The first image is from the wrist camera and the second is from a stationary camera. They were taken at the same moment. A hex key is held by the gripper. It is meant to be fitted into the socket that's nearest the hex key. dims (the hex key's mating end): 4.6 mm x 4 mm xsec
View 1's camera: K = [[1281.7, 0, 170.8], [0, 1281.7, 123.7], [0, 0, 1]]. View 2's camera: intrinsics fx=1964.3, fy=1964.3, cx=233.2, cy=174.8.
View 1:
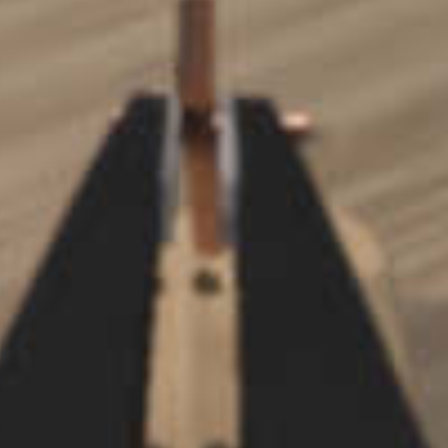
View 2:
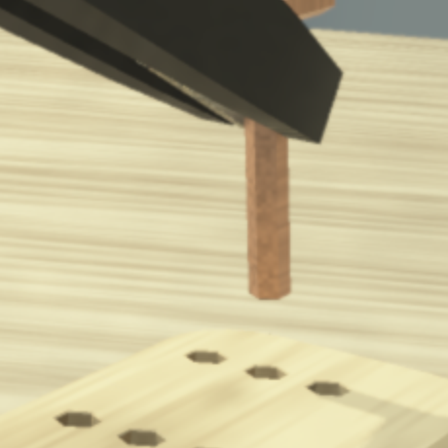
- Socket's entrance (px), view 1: (208, 282)
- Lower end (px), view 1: (210, 244)
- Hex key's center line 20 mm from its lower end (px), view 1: (201, 146)
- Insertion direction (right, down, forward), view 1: [0.00, 0.67, 0.74]
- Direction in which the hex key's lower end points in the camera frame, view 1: [0.08, 0.63, 0.77]
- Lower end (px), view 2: (269, 295)
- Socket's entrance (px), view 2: (266, 372)
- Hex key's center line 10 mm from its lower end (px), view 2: (267, 206)
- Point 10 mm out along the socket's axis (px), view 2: (273, 285)
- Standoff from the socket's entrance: 9 mm
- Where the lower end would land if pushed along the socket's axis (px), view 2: (263, 373)
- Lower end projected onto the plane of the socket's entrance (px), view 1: (209, 286)
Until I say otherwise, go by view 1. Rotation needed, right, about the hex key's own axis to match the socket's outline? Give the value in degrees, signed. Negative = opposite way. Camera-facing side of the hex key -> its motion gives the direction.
4
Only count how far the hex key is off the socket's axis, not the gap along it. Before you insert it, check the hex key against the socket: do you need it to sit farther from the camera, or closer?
Farther
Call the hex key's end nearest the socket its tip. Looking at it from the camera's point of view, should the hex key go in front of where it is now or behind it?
behind
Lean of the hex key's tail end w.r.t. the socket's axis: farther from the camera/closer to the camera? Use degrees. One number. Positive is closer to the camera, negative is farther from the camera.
3
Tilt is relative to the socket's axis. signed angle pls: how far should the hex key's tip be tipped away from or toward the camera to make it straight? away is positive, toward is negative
-3°
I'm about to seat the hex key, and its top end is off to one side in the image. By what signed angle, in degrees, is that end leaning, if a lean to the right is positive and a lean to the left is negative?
-4°
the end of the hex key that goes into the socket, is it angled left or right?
right
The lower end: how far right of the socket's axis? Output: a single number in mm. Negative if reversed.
0
